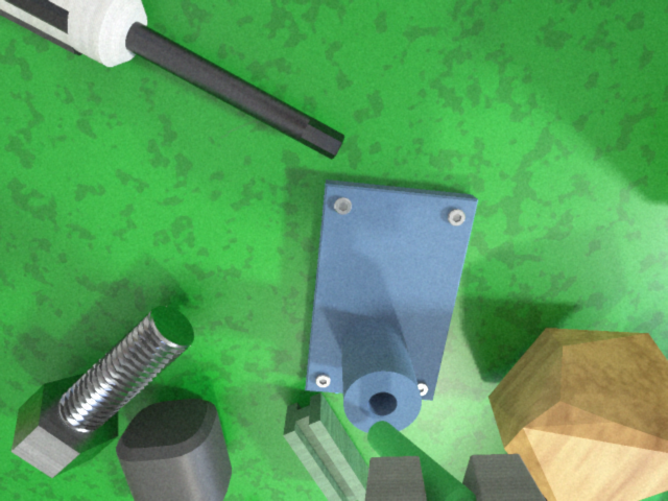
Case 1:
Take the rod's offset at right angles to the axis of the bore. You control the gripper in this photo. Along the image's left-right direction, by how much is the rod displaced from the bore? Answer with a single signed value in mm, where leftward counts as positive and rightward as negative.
+1.9 mm

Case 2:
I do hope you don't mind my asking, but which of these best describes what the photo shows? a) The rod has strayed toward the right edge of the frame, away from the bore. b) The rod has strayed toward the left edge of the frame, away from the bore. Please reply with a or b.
b

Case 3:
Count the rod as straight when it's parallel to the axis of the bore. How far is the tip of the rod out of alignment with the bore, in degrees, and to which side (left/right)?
19 degrees, left

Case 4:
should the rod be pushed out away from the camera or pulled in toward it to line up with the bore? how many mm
pulled in toward the camera, 6.0 mm

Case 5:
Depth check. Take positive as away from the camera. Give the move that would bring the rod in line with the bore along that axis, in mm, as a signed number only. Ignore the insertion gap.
-6.0

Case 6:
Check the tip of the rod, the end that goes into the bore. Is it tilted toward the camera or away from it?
Away from it
